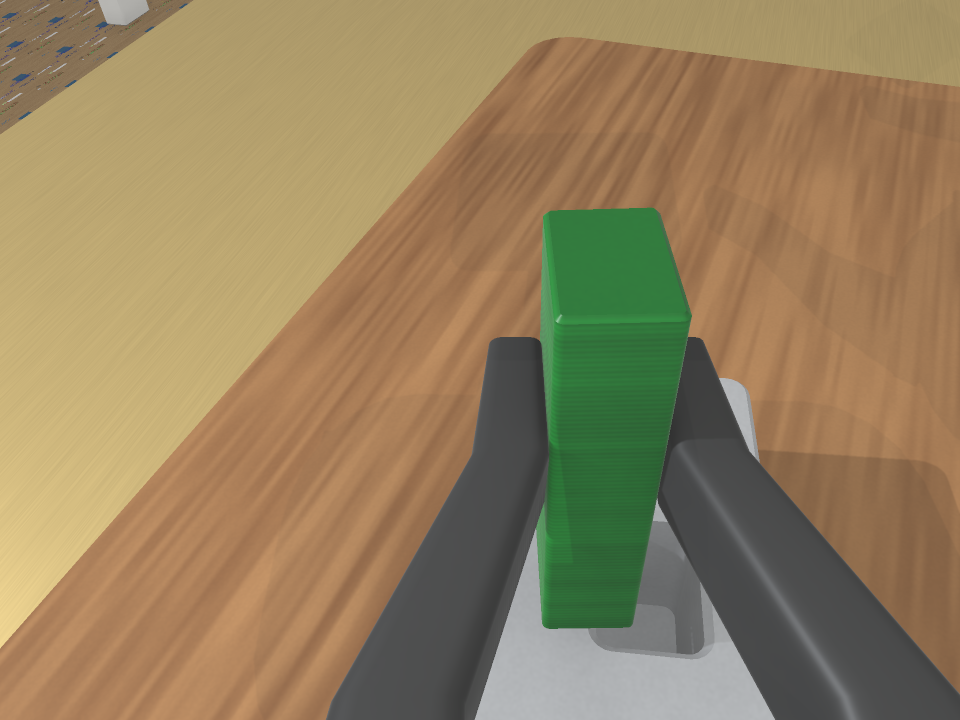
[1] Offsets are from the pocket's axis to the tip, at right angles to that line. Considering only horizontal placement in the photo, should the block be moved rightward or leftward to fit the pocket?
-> It should be moved rightward.
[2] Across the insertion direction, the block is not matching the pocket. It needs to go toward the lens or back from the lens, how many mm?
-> Back from the lens, 3.8 mm.
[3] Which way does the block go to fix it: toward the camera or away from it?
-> Away from the camera, 3.8 mm.
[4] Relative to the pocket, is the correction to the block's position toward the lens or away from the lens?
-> Away from the lens
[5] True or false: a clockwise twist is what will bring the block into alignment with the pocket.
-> True
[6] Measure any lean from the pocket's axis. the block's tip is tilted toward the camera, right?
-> yes
